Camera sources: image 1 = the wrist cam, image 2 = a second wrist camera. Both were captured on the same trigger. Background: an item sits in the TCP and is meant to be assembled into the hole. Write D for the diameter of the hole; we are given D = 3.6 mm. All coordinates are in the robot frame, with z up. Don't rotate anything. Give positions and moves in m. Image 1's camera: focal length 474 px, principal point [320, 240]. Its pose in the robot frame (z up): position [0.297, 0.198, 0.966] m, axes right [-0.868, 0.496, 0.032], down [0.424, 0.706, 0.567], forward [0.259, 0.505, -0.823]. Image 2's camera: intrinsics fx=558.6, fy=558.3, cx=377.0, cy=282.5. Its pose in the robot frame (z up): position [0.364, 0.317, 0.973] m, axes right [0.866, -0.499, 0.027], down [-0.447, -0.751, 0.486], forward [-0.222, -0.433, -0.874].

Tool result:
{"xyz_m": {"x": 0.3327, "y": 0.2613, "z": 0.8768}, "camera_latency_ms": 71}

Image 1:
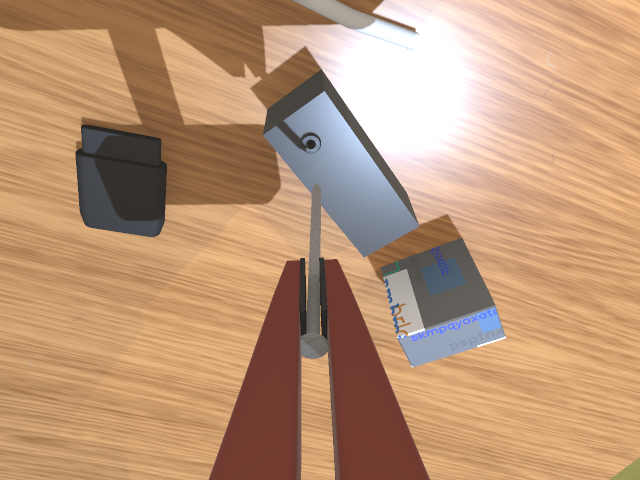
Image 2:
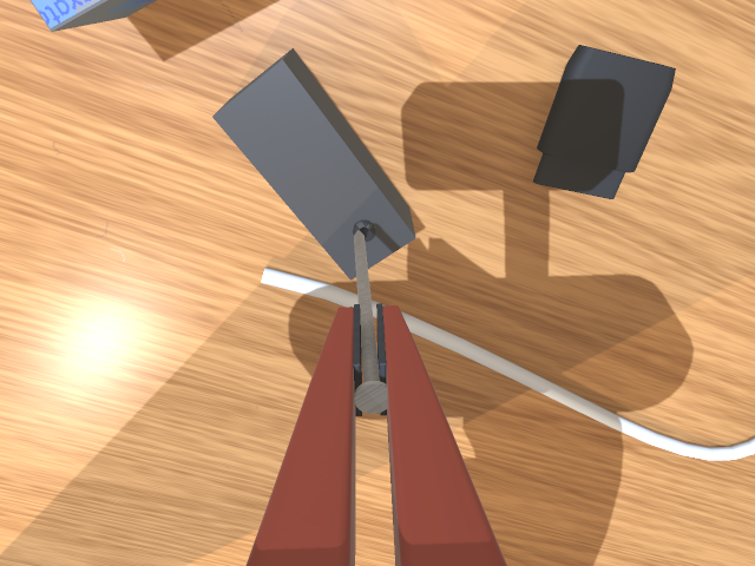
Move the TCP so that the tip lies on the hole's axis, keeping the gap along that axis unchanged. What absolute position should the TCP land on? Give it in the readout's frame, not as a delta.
{"x": 0.3305, "y": 0.2542, "z": 0.8768}
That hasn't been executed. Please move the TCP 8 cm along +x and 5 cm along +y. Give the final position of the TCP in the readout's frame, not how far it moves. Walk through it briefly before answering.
Now at {"x": 0.3327, "y": 0.2613, "z": 0.8768}
Move by {"x": 0.0800, "y": 0.0500, "z": 0.0000}
x: 0.3327 + 0.0800 = 0.4127
y: 0.2613 + 0.0500 = 0.3113
z: 0.8768 + 0.0000 = 0.8768
Answer: {"x": 0.4127, "y": 0.3113, "z": 0.8768}
